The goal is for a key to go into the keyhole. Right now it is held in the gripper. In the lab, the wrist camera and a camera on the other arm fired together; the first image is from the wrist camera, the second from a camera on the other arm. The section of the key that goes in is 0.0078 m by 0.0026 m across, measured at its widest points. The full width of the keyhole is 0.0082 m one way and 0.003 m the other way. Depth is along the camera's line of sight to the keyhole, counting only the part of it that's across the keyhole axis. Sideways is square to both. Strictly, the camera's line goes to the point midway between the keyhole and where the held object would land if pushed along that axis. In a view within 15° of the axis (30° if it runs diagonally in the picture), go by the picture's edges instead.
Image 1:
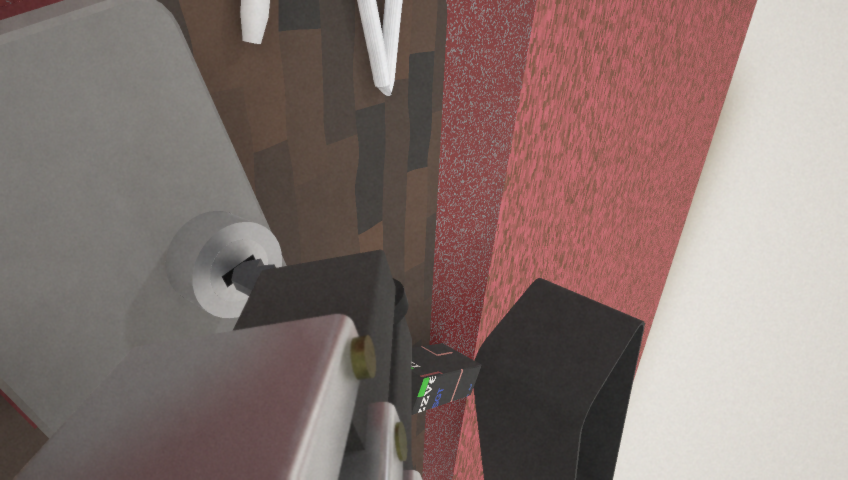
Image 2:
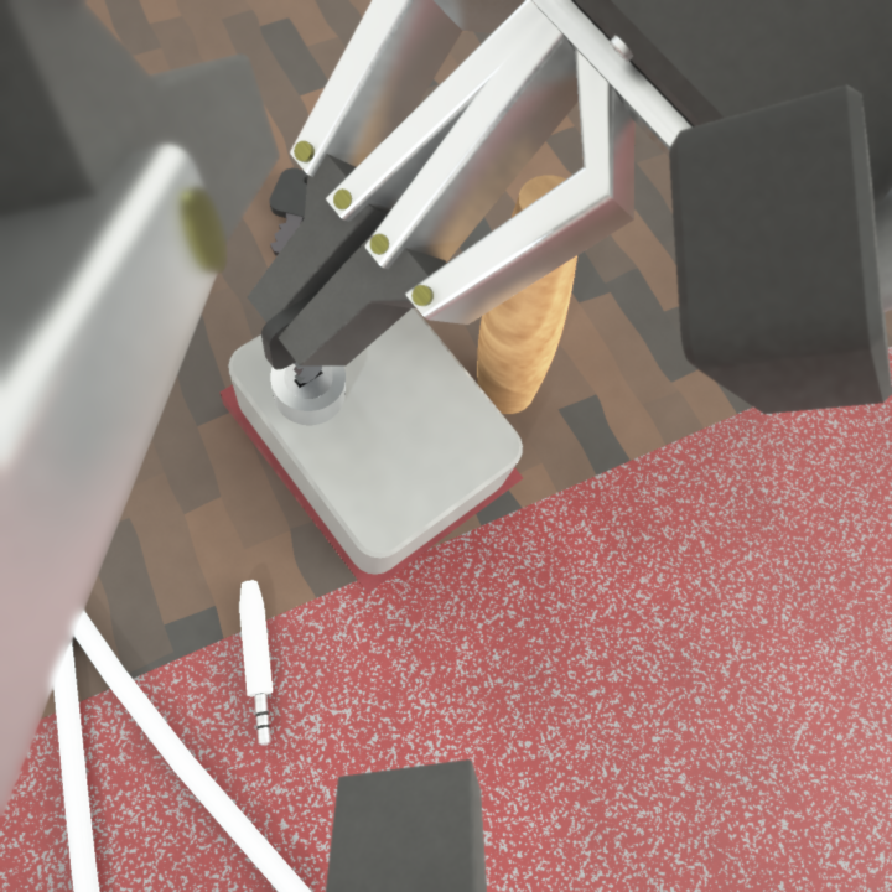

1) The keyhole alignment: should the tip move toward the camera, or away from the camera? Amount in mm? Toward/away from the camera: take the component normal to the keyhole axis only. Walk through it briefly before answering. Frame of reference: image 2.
Image 2: tip at [308, 377], keyhole at [308, 376]
Image 1: tip at [240, 269], keyhole at [240, 270]
Let g be the gap along the axis, d the offset away from image 2's camera, and s the offset to the right in image 2
s ≈ -0.1 mm
In image 2 it looks -0.1 mm out along the axis: 0.41 g + 0.91 d = -0.1
In image 1 it looks 0.1 mm out along the axis: 0.6 g + 0.38 d - 0.71 s = 0.1
Solving: g = 0.2 mm, d = -0.2 mm
Answer: 0.2 mm away
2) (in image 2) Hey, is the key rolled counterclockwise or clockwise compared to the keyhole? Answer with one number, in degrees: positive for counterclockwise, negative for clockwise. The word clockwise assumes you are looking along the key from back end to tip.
0
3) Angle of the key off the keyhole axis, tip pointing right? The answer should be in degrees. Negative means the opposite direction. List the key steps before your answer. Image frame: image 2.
Tip at [308, 377]
30 mm back along its center line: [304, 328]
If it were straight, that would be at [304, 327]
The difference has a component of 0.1 px right
At about 4.06 px/mm, that's 0.1 / 4.06 = 0.0 mm
Its back end leans asin(0.0 / 30) = 0° that way
Answer: 0
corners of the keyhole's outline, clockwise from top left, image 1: [221, 276], [252, 253], [258, 264], [227, 287]
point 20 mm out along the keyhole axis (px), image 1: [298, 298]
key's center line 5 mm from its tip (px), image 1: [254, 276]
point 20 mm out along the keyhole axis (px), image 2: [306, 345]
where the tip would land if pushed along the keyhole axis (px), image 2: [308, 377]
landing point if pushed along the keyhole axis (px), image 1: [240, 269]
